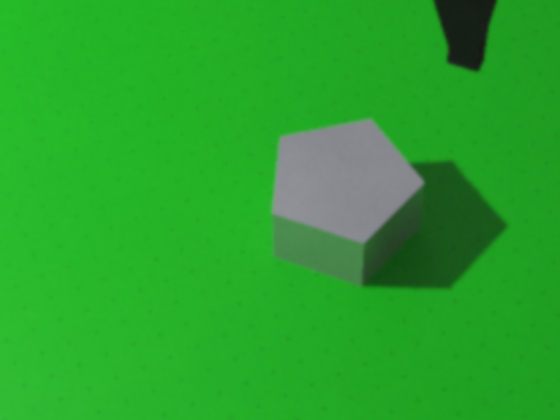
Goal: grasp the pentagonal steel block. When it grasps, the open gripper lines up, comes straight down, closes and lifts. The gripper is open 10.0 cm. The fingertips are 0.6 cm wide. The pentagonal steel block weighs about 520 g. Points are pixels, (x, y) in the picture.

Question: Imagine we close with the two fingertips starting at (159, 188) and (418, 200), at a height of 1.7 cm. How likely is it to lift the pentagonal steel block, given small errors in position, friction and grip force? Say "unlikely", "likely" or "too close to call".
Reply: too close to call
